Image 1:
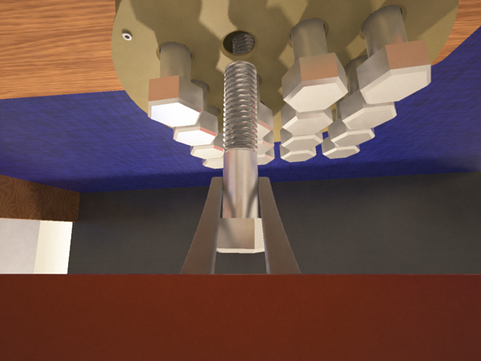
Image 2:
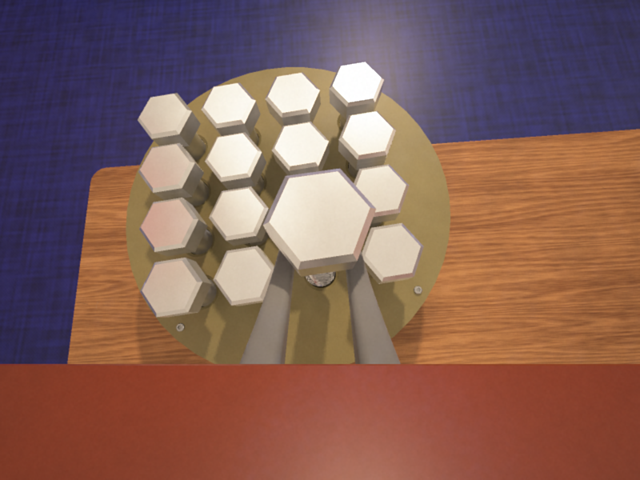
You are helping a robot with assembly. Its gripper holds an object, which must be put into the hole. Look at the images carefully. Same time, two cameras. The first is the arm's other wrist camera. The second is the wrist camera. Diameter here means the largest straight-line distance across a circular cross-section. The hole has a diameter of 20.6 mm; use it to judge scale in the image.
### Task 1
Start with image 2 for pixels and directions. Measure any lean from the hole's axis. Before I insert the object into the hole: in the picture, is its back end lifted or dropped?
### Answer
Lifted
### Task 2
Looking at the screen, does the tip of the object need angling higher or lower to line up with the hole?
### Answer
Higher
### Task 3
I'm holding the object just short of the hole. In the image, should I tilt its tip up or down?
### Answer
Up
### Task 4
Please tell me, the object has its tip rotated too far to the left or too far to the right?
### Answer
Too far to the left.
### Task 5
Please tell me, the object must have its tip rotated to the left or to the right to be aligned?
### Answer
To the right.
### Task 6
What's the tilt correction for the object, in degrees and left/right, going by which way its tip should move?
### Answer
2.6° right
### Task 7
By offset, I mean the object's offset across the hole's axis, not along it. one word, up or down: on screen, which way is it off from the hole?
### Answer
down
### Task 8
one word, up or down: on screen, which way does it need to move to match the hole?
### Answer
up
